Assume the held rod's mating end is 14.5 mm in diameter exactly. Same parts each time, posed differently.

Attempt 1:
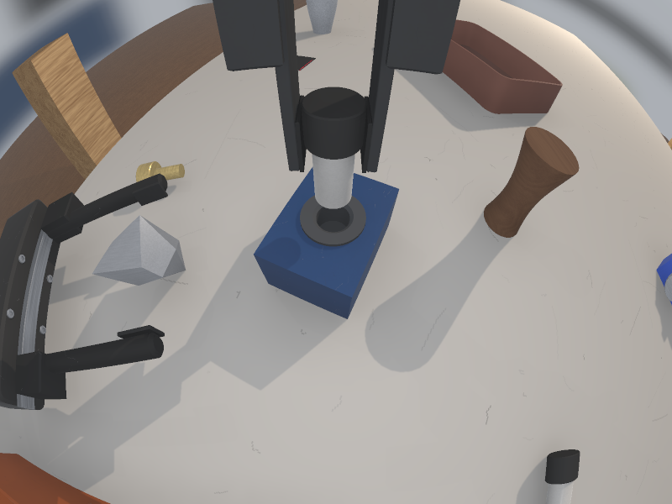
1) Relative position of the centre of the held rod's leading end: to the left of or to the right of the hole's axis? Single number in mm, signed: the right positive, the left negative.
0.0

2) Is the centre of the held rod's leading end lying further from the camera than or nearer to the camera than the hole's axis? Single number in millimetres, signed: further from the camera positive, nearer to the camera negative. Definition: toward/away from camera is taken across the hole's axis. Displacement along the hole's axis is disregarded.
0.1
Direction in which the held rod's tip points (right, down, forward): [-0.01, 0.48, 0.88]
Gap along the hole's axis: 14.4 mm

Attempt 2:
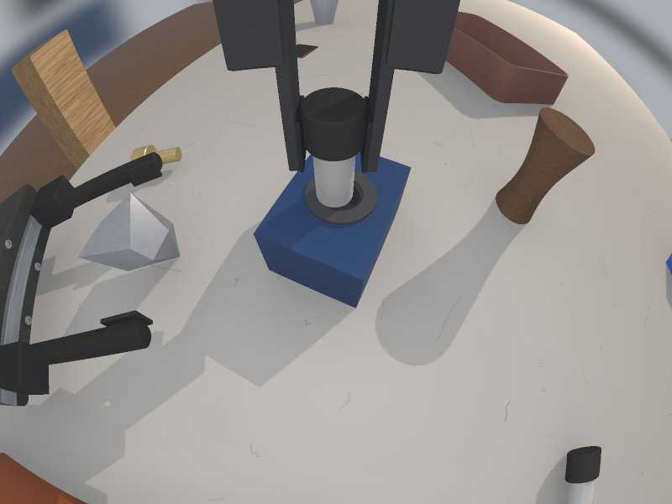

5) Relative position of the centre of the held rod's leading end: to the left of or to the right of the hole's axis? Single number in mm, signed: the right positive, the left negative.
-2.6

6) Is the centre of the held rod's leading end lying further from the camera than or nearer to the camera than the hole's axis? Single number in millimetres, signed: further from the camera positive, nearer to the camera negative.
-0.4
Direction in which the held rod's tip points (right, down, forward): [0.00, 0.44, 0.90]
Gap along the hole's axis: 0.5 mm

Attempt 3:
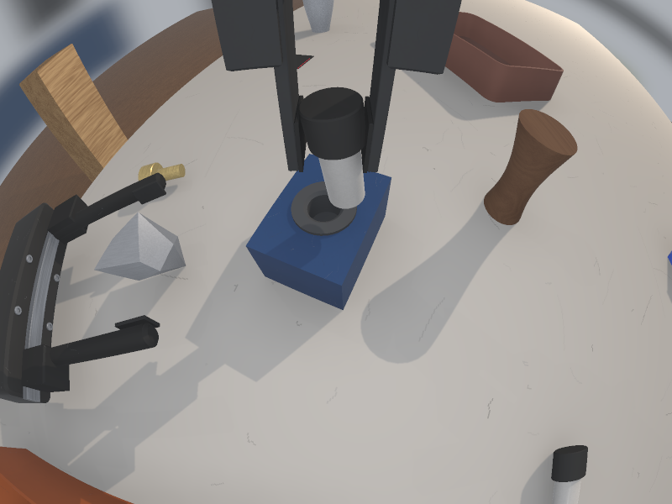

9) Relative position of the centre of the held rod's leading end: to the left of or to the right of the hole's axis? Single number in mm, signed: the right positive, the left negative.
9.9

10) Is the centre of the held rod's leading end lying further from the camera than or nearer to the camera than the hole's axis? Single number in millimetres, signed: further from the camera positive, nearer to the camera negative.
-4.3
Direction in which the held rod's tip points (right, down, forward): [0.14, 0.47, 0.87]
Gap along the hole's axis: 12.0 mm

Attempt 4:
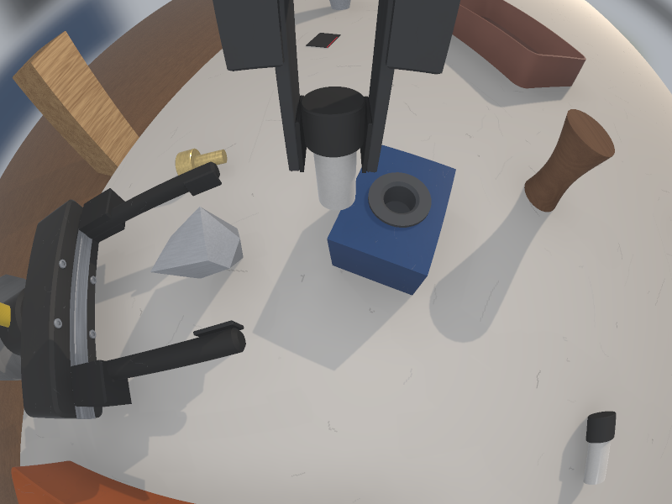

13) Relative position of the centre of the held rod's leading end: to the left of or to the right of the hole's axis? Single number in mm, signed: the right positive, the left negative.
-26.5

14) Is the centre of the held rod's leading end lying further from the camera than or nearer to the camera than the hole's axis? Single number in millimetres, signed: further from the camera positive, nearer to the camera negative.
-11.4
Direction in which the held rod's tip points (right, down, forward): [0.03, 0.52, 0.85]
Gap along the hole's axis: 13.5 mm

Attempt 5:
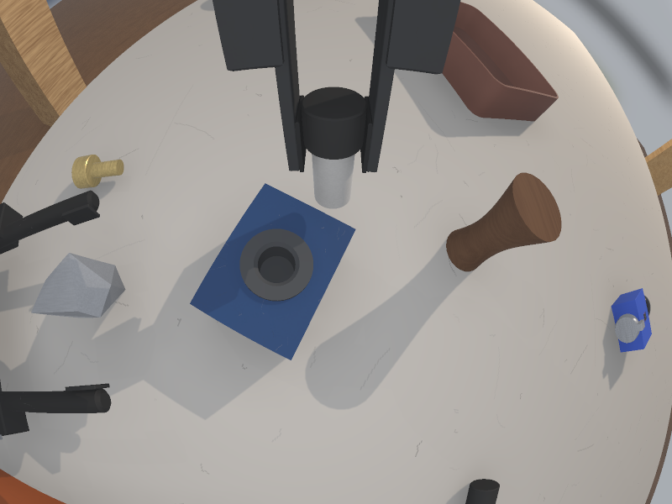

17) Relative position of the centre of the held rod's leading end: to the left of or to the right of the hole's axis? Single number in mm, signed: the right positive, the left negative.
15.5

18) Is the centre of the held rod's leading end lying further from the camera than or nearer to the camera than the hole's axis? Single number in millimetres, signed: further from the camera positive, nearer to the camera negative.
29.5
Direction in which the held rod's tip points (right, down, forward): [-0.02, 0.47, 0.88]
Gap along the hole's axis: 10.2 mm

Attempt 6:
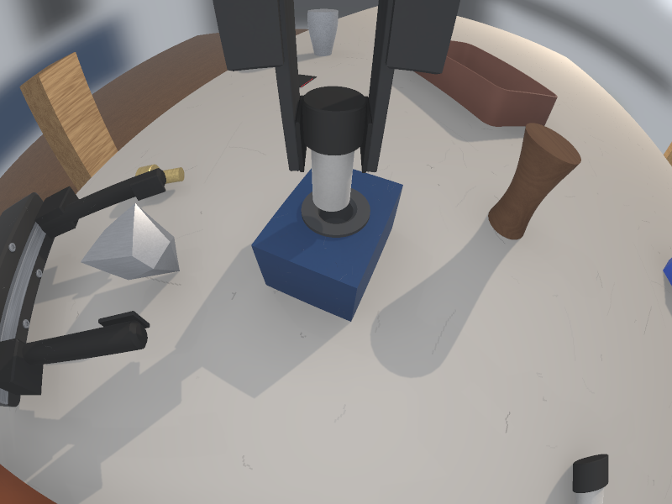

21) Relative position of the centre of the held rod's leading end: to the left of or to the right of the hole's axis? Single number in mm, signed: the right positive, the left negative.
-1.9

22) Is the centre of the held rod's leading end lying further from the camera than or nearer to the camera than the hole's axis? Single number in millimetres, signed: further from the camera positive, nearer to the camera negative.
-2.6
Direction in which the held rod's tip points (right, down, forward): [-0.03, 0.56, 0.83]
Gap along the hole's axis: 8.4 mm

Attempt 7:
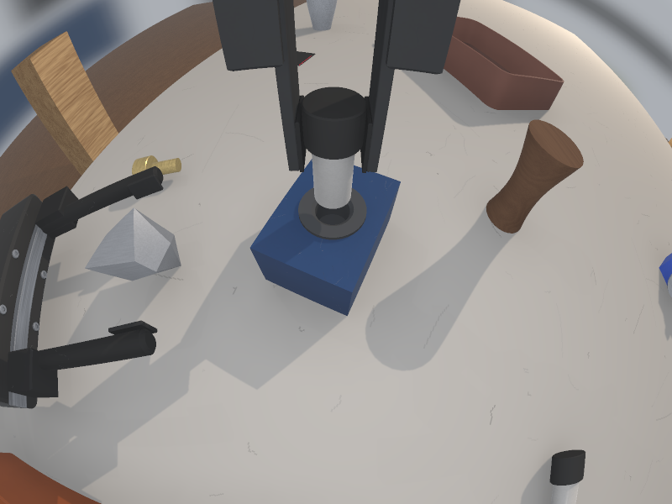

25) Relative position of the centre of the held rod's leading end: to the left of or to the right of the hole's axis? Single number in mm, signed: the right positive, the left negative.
0.0

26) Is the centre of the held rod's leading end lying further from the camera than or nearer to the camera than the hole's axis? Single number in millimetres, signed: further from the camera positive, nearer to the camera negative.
0.0
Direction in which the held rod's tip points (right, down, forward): [-0.02, 0.47, 0.88]
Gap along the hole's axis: 9.2 mm

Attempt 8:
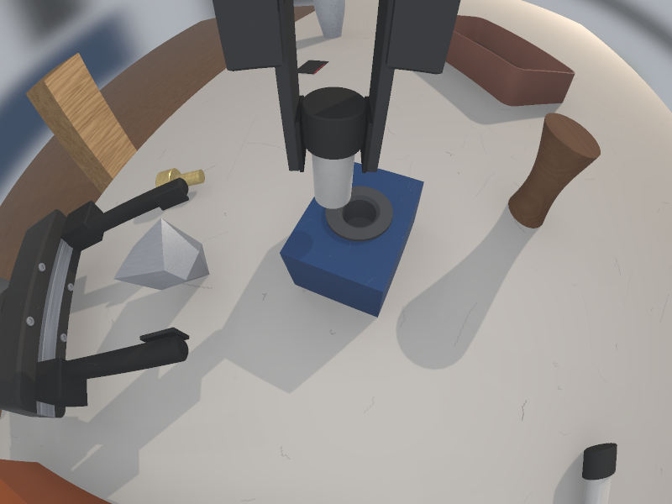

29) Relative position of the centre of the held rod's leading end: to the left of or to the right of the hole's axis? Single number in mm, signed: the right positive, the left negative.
-10.4

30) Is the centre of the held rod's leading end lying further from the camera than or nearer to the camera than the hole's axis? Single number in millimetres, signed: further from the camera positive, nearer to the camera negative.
0.0
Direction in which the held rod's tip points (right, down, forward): [-0.02, 0.47, 0.88]
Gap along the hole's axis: 11.8 mm
